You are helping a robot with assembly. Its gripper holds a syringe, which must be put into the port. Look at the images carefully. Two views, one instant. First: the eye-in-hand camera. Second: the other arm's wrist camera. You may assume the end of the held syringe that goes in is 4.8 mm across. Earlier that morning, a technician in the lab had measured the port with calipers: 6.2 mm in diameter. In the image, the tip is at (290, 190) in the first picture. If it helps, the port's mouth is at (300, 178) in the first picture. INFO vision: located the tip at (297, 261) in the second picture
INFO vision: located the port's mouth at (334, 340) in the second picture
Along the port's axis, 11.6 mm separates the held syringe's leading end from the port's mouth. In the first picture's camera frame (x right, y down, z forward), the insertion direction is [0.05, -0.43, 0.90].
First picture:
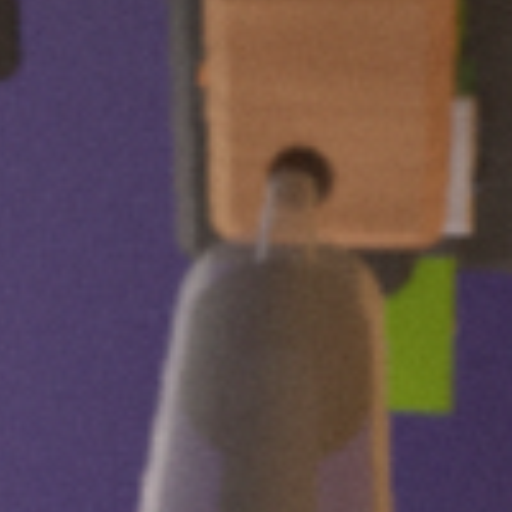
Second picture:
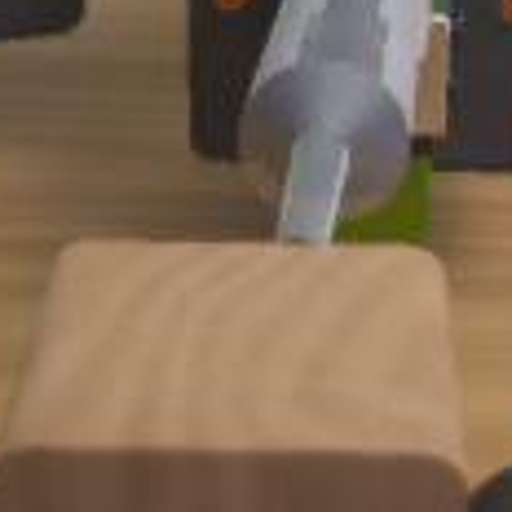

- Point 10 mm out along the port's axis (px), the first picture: (289, 215)
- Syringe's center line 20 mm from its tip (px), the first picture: (283, 294)
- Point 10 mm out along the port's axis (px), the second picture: (335, 268)
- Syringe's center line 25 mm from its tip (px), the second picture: (324, 140)
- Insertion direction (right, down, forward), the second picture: [0.01, 0.52, -0.86]
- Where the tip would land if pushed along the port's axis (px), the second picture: (293, 344)
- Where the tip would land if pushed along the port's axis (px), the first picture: (303, 148)
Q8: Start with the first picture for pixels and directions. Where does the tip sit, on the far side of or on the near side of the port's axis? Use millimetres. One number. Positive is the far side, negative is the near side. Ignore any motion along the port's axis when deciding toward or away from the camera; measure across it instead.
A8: -2.7
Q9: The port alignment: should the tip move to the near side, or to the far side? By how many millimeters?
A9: 2.7 mm to the far side
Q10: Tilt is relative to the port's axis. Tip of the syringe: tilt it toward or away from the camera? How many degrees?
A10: Away, 3°
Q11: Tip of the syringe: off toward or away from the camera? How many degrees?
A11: Toward, 3°
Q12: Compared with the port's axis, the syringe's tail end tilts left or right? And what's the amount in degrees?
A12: 5° right
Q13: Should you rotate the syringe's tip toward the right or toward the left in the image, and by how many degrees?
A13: Toward the right, 5°
